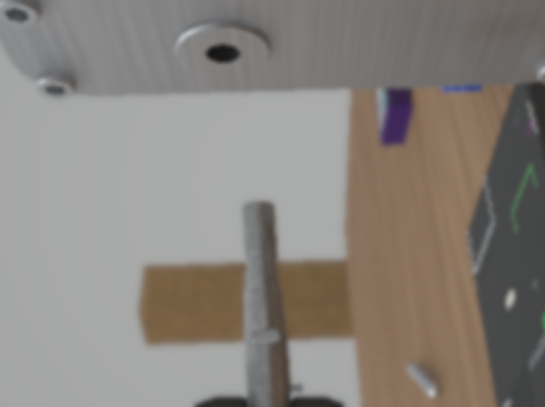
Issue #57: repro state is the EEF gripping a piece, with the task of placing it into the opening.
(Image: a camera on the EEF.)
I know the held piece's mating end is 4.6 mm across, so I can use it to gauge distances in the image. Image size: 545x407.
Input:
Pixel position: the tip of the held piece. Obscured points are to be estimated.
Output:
(258, 205)
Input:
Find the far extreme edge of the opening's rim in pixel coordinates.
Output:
(223, 63)
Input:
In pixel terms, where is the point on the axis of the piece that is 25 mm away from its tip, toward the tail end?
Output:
(269, 392)
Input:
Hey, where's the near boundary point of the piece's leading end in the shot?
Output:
(258, 200)
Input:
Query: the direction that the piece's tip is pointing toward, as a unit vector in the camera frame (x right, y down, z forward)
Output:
[-0.07, -0.93, 0.36]
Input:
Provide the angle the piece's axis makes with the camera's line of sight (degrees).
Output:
70 degrees
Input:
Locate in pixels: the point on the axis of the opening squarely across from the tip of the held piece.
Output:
(222, 209)
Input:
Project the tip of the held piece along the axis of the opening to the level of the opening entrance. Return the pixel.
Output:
(255, 49)
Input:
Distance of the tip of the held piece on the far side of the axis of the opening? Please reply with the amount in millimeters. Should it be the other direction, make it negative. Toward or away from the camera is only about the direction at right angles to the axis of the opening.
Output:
-1.3
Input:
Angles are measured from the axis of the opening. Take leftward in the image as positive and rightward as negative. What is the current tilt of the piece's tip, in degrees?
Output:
2°
